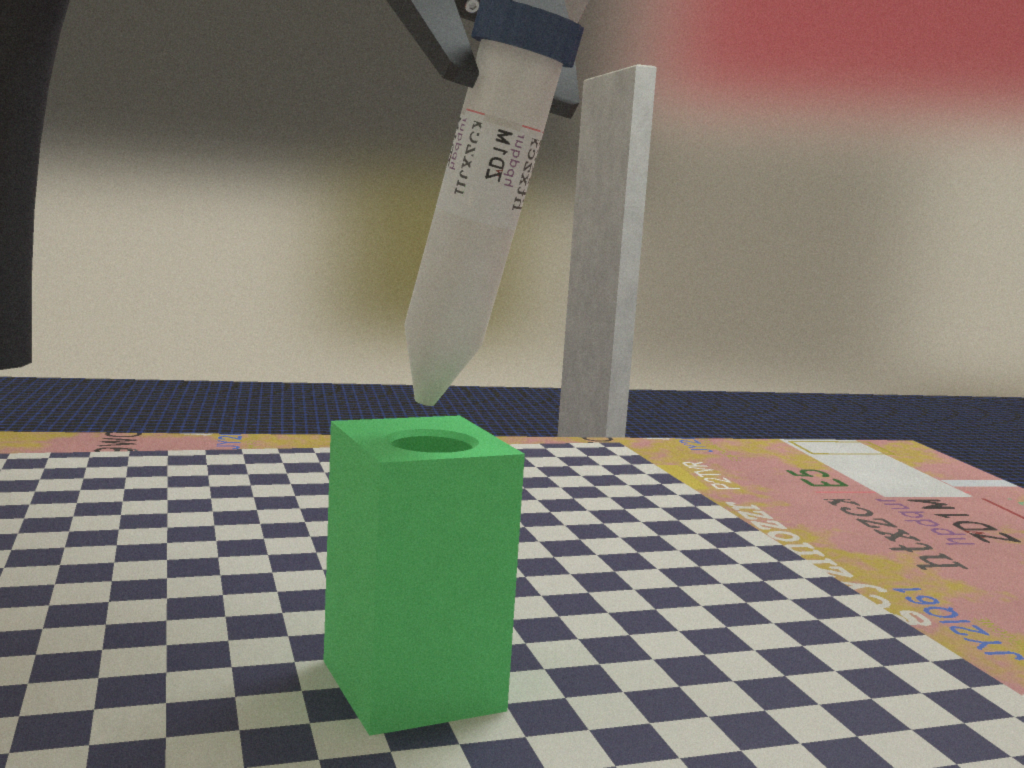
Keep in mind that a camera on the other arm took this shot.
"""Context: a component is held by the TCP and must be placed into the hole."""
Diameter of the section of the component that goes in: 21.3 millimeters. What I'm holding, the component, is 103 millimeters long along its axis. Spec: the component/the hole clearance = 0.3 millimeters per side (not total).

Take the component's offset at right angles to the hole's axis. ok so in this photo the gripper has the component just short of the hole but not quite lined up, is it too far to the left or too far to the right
too far to the left

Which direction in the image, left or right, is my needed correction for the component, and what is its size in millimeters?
Right, 2.4 mm

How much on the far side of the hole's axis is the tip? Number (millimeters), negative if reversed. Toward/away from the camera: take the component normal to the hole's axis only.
6.8

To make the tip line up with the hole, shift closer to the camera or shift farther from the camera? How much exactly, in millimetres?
6.8 mm closer

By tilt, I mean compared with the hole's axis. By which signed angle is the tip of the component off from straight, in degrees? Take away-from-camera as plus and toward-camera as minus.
+3°

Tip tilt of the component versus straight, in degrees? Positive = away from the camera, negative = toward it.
+3°

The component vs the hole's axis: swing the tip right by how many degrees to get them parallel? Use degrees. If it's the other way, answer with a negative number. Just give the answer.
12

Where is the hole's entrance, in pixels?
(431, 440)

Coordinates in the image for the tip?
(424, 402)

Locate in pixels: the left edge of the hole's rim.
(390, 438)

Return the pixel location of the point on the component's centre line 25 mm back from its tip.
(449, 314)

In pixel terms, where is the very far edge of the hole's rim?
(432, 430)

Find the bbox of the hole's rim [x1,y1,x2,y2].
[390, 430, 472, 451]

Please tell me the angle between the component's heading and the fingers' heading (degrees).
64

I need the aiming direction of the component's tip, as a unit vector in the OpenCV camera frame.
[-0.28, 0.94, 0.22]

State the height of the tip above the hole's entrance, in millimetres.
8.7

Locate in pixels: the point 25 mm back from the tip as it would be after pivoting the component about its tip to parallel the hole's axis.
(428, 309)

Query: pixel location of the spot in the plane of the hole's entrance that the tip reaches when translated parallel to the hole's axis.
(422, 433)
